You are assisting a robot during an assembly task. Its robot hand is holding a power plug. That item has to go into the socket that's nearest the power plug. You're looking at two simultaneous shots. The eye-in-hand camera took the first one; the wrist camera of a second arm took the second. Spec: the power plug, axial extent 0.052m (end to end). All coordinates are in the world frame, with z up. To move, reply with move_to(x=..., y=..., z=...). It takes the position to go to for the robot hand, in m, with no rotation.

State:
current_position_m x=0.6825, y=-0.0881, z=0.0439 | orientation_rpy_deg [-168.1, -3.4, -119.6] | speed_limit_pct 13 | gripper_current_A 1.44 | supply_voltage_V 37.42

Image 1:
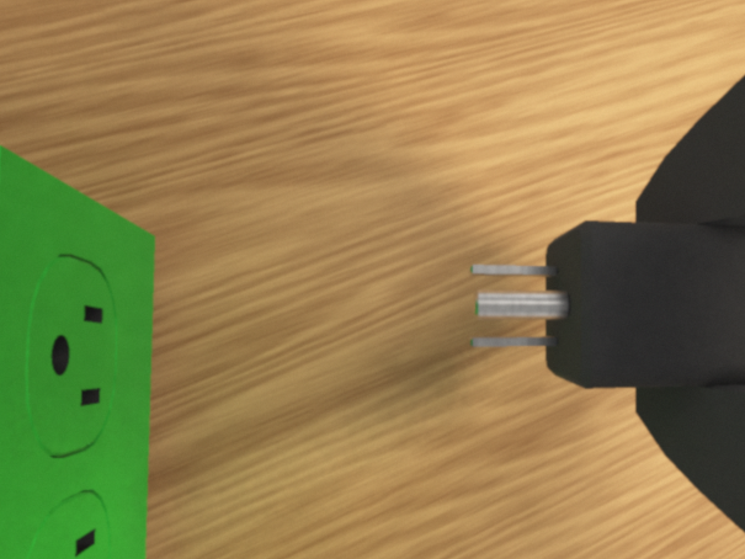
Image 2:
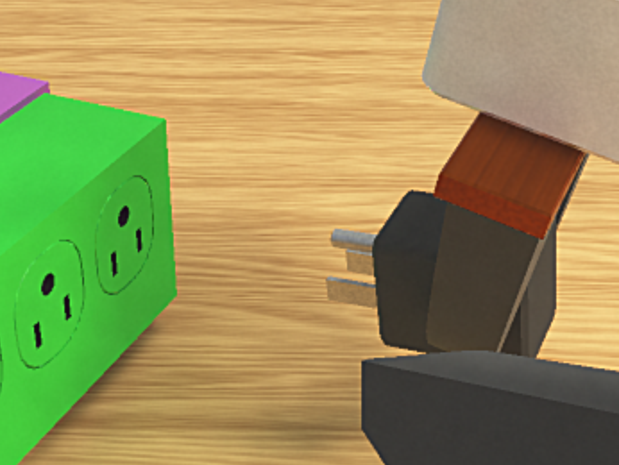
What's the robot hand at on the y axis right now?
-0.0881
